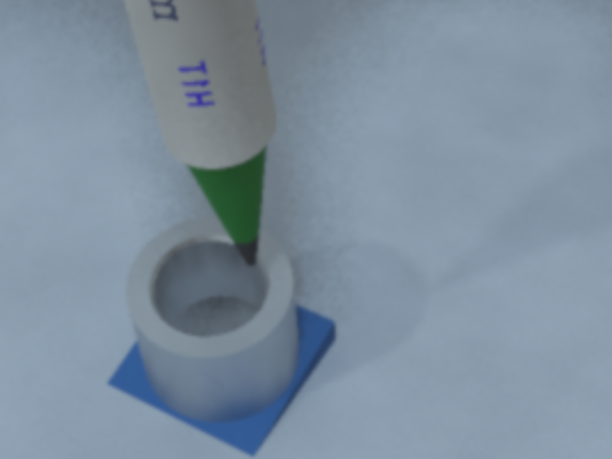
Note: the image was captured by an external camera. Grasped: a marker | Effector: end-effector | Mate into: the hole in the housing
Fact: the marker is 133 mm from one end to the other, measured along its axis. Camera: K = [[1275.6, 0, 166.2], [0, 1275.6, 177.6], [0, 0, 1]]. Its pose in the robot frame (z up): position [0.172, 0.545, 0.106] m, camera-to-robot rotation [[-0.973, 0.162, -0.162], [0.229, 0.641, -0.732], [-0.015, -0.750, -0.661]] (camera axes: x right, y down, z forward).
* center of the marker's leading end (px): (251, 262)
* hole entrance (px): (208, 284)
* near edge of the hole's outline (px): (215, 332)
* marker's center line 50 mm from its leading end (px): (206, 69)
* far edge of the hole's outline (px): (202, 239)
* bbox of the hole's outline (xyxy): [153, 238, 264, 332]
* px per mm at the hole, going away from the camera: 4.3
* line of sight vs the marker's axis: 38.1 degrees
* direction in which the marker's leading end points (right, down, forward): [0.19, 0.65, 0.73]
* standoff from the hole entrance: 11.0 mm
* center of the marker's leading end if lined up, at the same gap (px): (202, 251)
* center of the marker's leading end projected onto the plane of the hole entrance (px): (255, 294)

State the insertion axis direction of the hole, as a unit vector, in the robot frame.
[-0.15, -0.15, -0.98]

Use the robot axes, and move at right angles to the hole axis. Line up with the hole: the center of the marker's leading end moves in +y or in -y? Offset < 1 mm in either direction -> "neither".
-y

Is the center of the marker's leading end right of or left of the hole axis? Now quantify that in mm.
right, 8.6 mm

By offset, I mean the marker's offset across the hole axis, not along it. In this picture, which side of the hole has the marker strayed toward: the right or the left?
It has strayed toward the right.

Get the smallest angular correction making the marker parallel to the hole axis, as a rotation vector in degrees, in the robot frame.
[-4, -3, 1]

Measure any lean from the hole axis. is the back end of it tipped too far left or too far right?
left

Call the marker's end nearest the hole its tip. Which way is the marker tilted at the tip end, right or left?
Right

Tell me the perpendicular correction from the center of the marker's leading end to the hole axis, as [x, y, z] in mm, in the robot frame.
[7.9, -5.2, -0.4]

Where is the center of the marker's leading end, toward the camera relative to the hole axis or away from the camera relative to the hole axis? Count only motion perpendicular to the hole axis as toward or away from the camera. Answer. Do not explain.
toward

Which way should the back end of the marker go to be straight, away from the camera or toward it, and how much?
Toward the camera, 3.5 degrees.

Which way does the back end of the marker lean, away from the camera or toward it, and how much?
Away from the camera, 3.5 degrees.
